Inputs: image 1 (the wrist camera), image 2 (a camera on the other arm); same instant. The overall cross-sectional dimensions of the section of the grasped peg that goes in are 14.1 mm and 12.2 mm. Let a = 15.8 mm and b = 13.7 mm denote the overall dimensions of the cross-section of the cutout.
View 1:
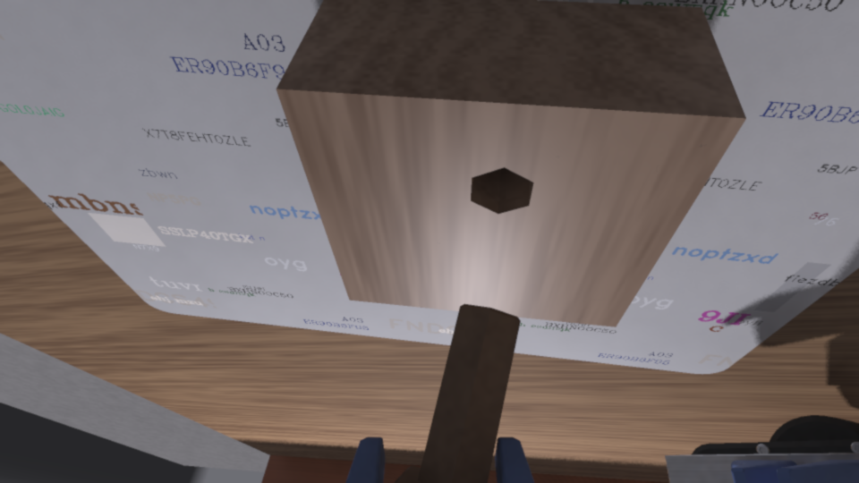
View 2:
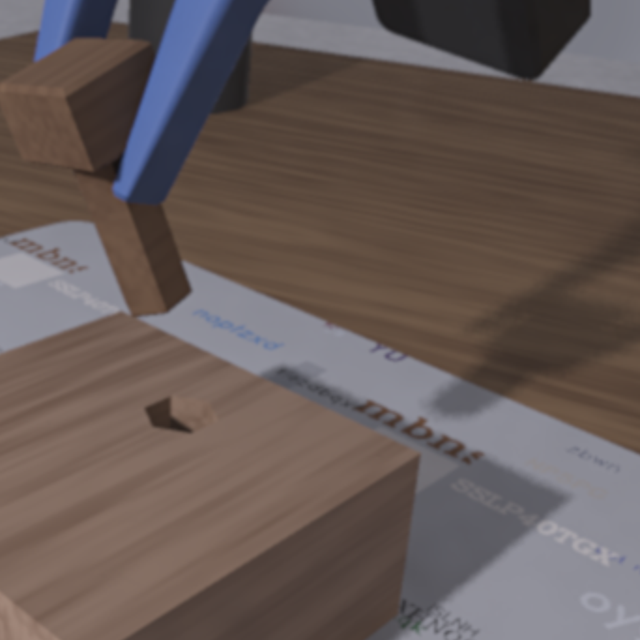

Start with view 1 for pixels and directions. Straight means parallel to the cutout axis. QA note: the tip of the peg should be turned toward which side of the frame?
Left
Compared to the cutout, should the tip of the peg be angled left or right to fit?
Left.
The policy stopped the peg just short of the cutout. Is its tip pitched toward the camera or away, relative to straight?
Its tip is pitched toward the camera.
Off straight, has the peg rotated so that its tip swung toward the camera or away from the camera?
Toward the camera
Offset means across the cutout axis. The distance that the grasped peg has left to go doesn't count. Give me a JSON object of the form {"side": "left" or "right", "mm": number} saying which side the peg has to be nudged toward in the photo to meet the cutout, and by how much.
{"side": "right", "mm": 0.6}
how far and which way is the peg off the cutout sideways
0.6 mm left
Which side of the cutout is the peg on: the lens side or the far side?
the far side
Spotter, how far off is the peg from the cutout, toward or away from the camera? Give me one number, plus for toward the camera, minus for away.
-6.8 mm
